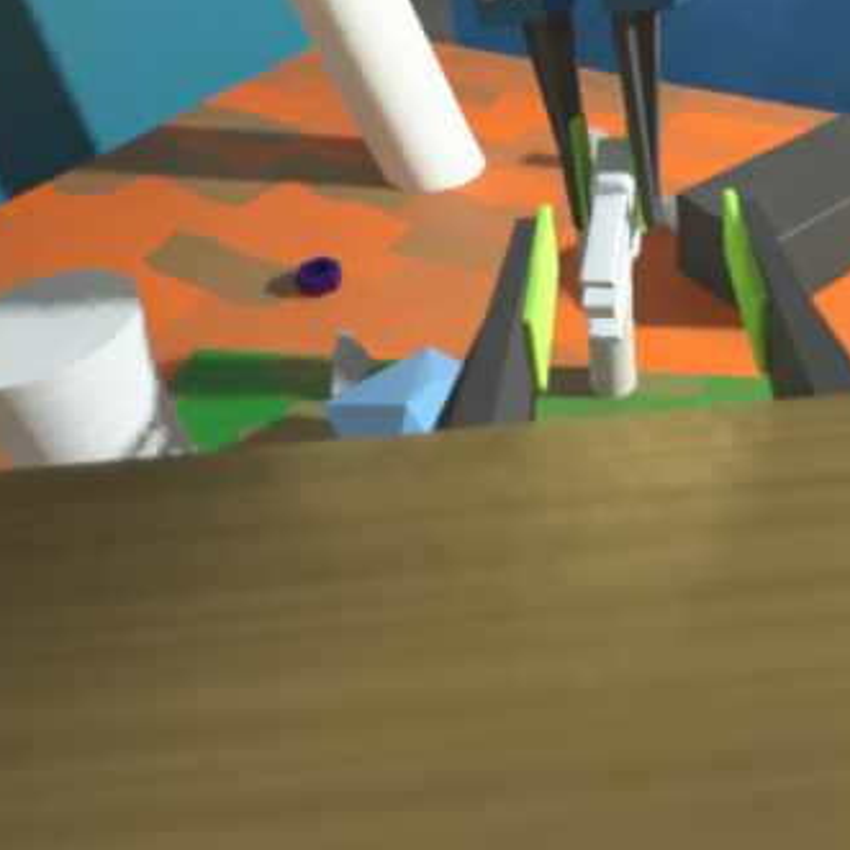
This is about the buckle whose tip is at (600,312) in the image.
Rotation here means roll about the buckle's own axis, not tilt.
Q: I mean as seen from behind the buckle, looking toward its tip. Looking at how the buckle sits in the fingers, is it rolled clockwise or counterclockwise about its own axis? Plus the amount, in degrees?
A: Counterclockwise, 10°
